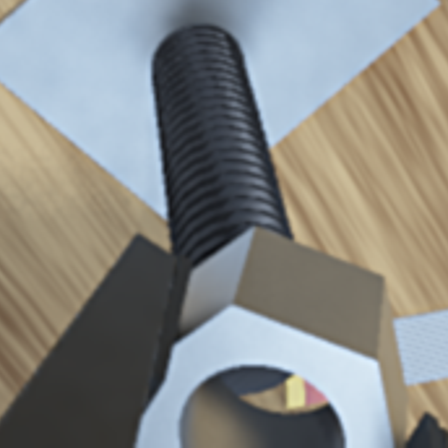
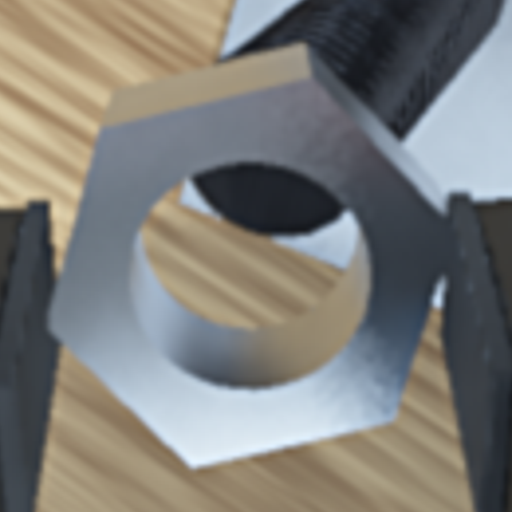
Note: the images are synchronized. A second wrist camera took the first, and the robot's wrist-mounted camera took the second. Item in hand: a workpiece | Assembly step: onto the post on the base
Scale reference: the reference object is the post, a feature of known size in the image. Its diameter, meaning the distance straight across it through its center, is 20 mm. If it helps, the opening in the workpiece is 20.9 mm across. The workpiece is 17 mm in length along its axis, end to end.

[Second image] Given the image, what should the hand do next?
Tilt the workpiece's rear end 19° left and 5° down in the image, pivoting on its leading end. Shift the workpiece 6 mm up in the image. Then push it straight on.

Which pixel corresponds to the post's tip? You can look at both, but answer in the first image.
[251, 344]

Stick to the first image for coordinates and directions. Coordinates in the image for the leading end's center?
[281, 345]

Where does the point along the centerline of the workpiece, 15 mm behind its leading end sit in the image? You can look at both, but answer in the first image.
[264, 427]

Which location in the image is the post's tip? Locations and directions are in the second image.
[268, 148]

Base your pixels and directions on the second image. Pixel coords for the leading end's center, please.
[248, 225]

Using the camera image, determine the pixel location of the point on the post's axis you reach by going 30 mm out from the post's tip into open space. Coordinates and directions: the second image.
[158, 254]

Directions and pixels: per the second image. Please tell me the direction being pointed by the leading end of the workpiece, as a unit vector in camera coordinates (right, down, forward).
[0.01, -0.30, 0.95]

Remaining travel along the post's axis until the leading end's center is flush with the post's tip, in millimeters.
6 mm

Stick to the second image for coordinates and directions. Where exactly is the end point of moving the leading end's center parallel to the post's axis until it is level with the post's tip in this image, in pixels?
[267, 205]

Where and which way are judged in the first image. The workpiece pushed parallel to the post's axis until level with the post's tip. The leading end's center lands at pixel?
[274, 313]

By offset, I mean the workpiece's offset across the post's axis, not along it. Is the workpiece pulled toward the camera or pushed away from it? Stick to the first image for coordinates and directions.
pulled

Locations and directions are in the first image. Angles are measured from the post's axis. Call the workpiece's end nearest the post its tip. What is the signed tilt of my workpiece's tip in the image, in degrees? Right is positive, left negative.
17°

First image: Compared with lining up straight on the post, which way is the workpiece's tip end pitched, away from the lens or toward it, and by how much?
Away from the lens, 9°

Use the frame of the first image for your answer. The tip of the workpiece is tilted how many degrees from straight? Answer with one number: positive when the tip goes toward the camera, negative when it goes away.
-9°
